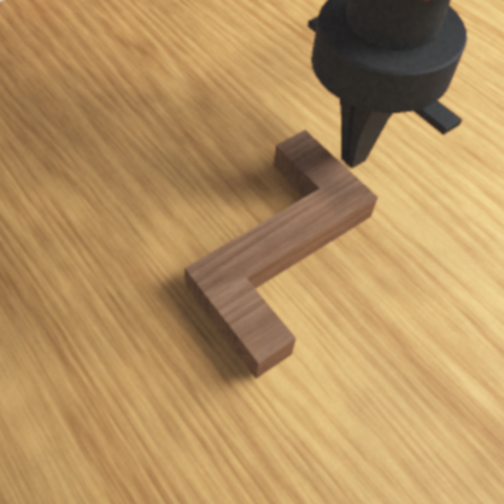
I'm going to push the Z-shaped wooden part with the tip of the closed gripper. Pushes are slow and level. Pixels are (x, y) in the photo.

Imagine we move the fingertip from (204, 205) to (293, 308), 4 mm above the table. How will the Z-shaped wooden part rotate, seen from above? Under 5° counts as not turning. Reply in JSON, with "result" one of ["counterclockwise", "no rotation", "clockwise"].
{"result": "counterclockwise"}
